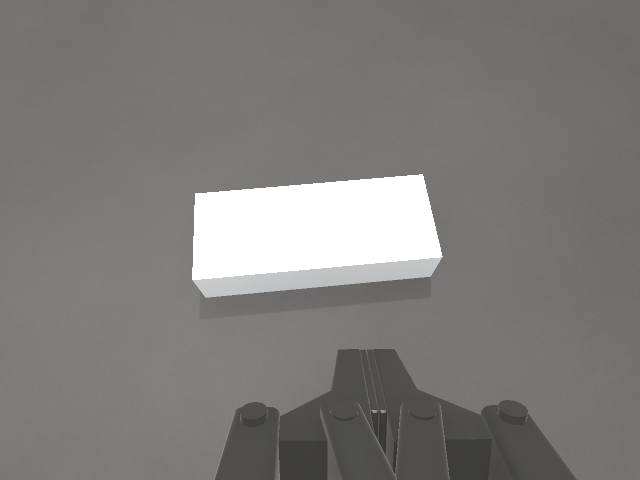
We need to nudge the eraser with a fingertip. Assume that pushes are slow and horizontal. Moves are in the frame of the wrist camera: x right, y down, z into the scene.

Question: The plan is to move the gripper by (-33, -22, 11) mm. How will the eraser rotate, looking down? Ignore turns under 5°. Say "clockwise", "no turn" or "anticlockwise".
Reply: clockwise

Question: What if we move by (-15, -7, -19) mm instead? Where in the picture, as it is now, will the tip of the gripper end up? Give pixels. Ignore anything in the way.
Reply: (294, 363)

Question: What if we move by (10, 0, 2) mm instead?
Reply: (408, 368)
